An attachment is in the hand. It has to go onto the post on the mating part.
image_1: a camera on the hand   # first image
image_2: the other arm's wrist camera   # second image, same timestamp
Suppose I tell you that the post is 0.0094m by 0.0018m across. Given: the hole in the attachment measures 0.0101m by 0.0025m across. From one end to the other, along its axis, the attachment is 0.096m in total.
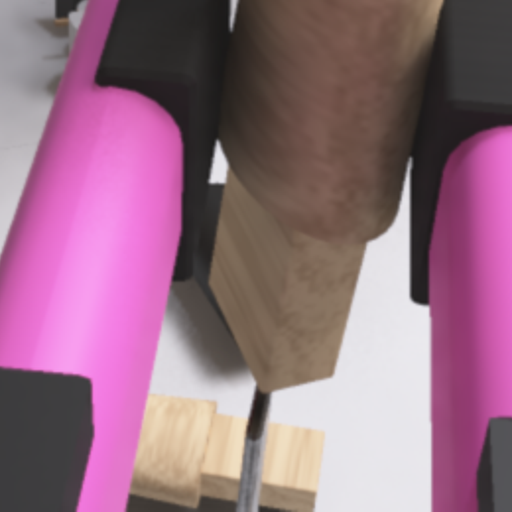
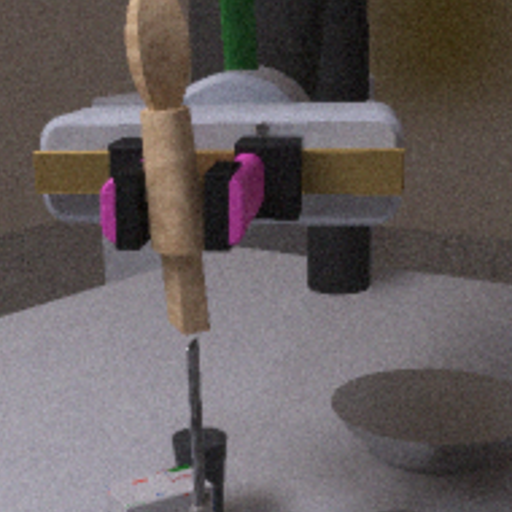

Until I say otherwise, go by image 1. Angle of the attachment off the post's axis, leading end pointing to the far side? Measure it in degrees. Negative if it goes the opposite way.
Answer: -1

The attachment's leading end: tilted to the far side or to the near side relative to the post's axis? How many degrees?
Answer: near side, 1°

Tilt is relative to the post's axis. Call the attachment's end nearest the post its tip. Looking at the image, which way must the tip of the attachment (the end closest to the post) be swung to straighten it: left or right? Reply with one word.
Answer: right

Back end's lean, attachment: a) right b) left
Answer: a

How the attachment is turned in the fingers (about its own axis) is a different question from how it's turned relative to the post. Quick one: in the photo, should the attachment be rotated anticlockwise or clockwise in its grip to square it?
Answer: It should be rotated clockwise in its grip.

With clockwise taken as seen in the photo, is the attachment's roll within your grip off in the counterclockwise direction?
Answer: Yes

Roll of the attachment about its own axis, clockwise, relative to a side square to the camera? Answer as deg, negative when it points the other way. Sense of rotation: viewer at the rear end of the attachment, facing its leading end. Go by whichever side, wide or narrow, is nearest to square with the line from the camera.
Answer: -31

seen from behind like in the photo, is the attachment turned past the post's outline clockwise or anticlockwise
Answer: anticlockwise

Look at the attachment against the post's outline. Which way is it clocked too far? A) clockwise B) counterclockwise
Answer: B

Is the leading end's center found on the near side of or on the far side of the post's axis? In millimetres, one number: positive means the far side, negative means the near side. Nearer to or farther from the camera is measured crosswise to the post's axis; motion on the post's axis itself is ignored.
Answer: 4
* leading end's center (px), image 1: (269, 328)
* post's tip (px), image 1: (260, 400)
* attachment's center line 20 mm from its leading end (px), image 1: (298, 185)
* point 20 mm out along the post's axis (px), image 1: (276, 266)
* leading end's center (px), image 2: (189, 326)
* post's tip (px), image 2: (192, 342)
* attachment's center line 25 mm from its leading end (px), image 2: (179, 243)
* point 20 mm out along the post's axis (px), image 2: (189, 277)
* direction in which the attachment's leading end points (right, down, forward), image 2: [0.13, 0.95, 0.28]
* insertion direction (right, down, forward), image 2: [0.07, 0.96, 0.27]
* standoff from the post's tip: 6 mm
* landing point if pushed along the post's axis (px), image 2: (190, 346)
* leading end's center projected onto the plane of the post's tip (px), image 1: (264, 369)
